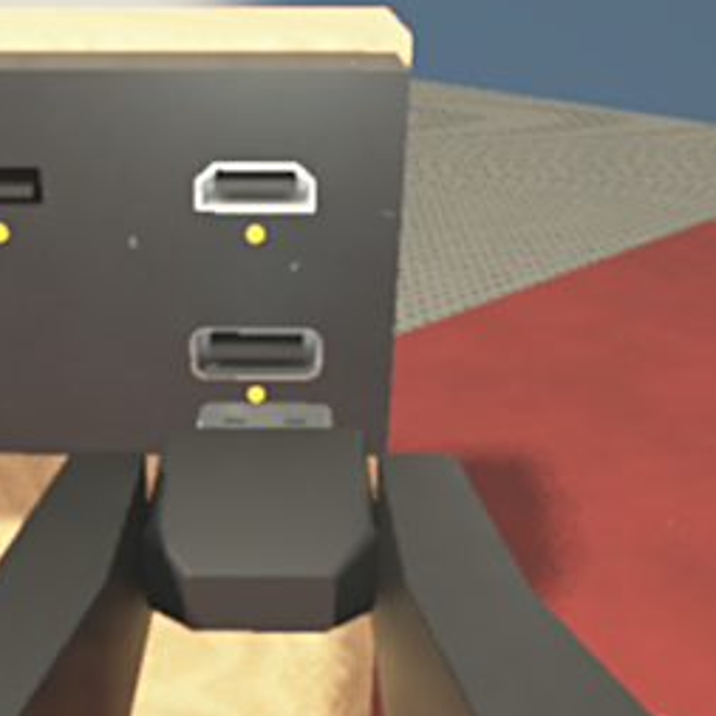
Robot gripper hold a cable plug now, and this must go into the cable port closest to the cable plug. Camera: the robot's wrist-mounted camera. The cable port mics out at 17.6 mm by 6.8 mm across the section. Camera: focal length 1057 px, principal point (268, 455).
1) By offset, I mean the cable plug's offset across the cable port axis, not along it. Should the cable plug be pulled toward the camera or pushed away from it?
pulled

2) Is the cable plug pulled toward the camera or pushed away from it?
pushed

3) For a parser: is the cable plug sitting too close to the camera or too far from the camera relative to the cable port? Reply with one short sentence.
It is too far from the camera.

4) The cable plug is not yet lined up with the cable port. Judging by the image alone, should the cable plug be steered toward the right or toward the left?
Toward the left
